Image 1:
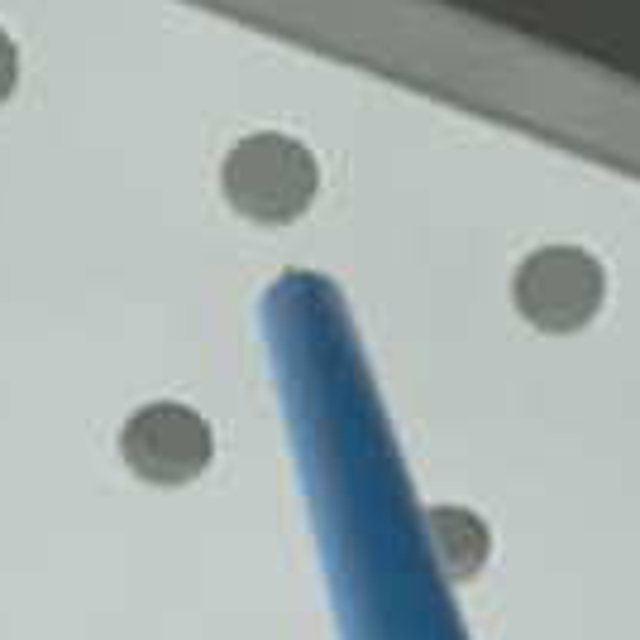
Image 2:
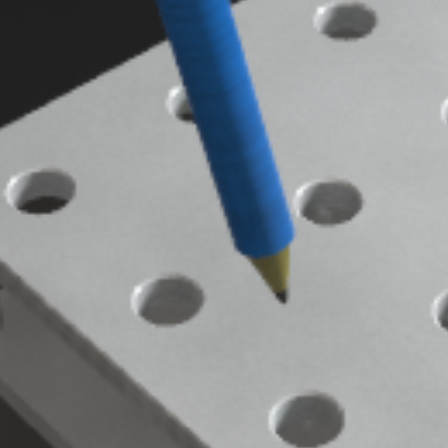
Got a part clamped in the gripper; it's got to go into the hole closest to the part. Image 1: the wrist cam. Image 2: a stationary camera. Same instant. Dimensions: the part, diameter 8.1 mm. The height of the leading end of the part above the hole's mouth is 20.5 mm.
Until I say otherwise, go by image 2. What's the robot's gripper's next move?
Tilt the part's rear end 10° right and 5° to the near side, pivoting on its leading end. Move the part 2.3 mm right and 3.3 mm to the near side. Then slide it straight in.
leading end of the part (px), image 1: (289, 268)
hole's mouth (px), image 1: (272, 178)
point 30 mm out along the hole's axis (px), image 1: (235, 289)
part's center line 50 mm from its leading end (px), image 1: (365, 515)
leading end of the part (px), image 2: (284, 302)
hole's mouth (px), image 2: (307, 419)
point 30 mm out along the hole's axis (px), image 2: (300, 268)
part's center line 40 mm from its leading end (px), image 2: (209, 55)
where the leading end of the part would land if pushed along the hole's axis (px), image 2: (289, 402)
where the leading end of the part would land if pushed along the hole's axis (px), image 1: (309, 194)
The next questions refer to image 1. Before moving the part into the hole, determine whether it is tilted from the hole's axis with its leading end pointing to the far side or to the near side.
far side
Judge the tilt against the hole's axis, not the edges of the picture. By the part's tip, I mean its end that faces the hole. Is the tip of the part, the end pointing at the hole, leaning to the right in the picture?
No
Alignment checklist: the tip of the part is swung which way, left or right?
left
